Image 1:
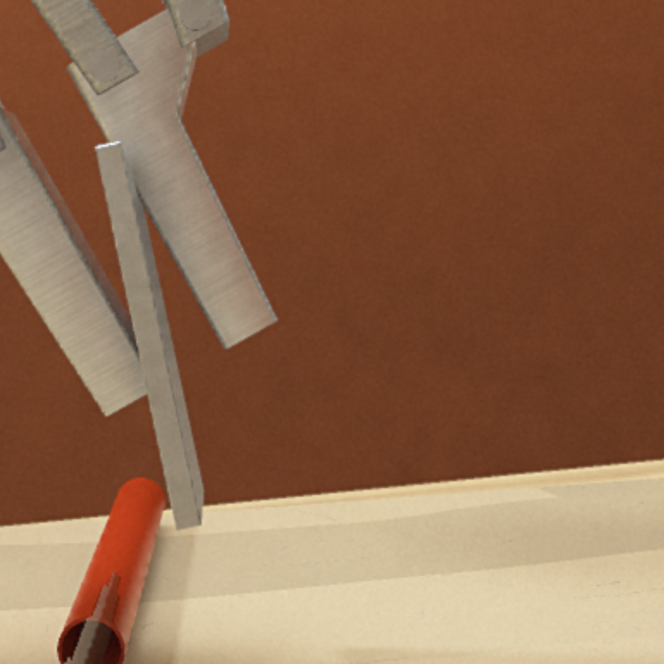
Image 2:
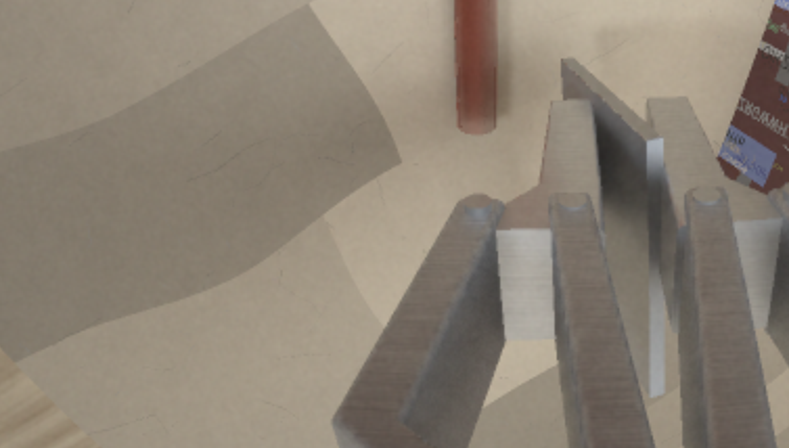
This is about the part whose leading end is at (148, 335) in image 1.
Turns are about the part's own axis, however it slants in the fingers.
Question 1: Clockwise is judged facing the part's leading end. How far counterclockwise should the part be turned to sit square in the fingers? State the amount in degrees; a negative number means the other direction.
17
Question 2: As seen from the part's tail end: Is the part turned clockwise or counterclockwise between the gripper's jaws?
counterclockwise
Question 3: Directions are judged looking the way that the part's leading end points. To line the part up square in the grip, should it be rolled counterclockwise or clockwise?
clockwise
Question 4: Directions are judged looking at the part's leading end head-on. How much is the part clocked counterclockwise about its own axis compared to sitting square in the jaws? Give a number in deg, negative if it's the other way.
-17
